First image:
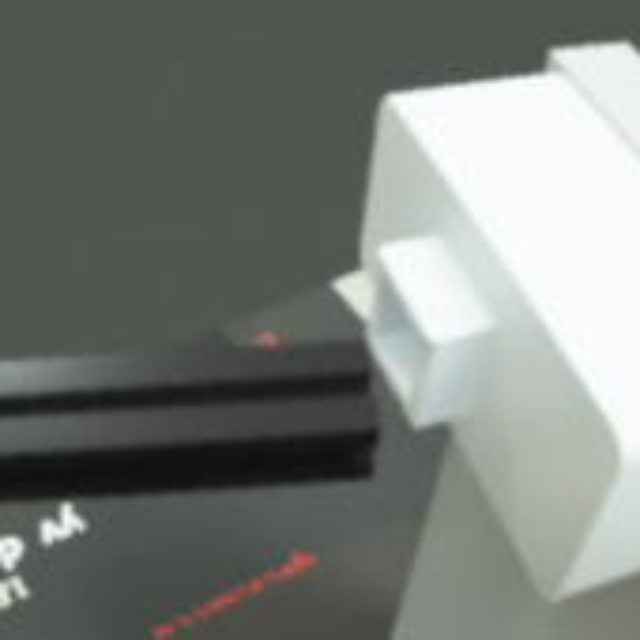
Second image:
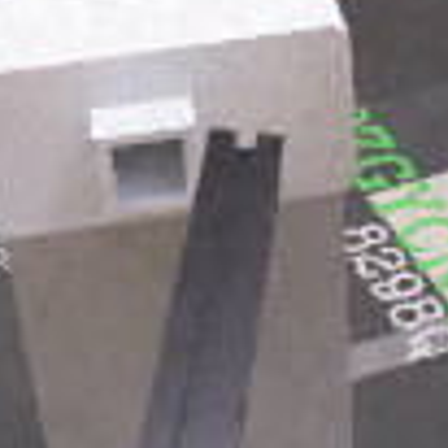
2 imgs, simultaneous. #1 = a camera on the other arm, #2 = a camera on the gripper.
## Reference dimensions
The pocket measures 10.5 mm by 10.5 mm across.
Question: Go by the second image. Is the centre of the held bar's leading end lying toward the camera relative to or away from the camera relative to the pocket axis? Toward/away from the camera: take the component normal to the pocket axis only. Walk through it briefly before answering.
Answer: The second image: tip at [245, 161], pocket at [149, 173]
The first image: tip at [369, 410], pocket at [396, 339]
Let g be the gap along the axis, d the offset away from the second image's camera, and s the offset to the right in the second image
s ≈ 13.3 mm
In the second image it looks 0.1 mm out along the axis: 0.56 g + 0.83 d - 0.05 s = 0.1
In the first image it looks 4.0 mm out along the axis: 0.93 g + 0.27 d - 0.24 s = 4.0
Solving: g = 9.3 mm, d = -5.3 mm
Answer: Toward
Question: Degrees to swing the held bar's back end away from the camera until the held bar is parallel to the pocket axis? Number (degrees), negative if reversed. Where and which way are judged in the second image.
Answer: -2
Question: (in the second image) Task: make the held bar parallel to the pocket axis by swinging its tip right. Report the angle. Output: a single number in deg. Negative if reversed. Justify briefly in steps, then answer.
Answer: Tip at [245, 161]
50 mm back along its center line: [193, 437]
If it were straight, that would be at [302, 417]
The difference has a component of 111.1 px left
At about 9.24 px/mm, that's 111.1 / 9.24 = 12.0 mm
Its back end leans asin(12.0 / 50) = 14° that way, so its tip points right
Answer: -14
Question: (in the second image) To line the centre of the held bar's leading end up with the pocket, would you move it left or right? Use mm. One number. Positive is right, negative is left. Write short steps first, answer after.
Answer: Tip at [245, 161], pocket at [149, 173]
Gap along the axis ≈ 9.3 mm
Pushed straight in, it lands at [236, 124]
Its miss has a component of 94.5 px right
Scale that way ≈ 7.12 px/mm
Offset = 94.5 / 7.12 = 13.3 mm
Answer: -13.3
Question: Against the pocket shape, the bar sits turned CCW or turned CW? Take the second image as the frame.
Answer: CW
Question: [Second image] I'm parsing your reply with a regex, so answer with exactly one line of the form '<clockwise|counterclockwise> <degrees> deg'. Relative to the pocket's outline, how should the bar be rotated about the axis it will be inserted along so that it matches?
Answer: counterclockwise 7 deg
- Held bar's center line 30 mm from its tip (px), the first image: [60, 430]
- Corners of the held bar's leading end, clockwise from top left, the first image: [367, 338], [382, 428], [371, 479], [358, 394]
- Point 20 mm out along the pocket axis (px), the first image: [223, 378]
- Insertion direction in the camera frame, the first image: [0.95, -0.22, 0.24]
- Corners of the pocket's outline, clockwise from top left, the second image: [108, 147], [182, 137], [189, 198], [117, 208]
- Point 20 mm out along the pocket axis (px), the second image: [160, 258]
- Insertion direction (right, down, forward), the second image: [-0.02, -0.53, 0.85]
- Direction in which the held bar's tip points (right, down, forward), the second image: [0.21, -0.58, 0.78]
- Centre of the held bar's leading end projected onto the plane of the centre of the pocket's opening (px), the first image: [454, 389]
